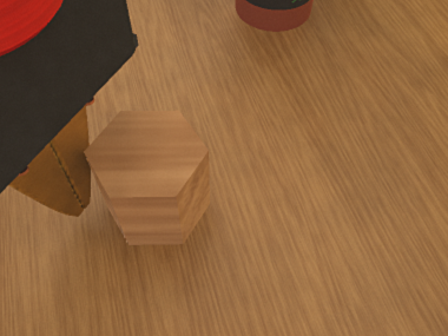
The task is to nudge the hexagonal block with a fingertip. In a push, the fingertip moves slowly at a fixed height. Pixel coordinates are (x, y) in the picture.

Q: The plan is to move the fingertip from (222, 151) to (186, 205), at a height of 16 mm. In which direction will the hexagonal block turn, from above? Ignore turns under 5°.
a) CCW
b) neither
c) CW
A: c
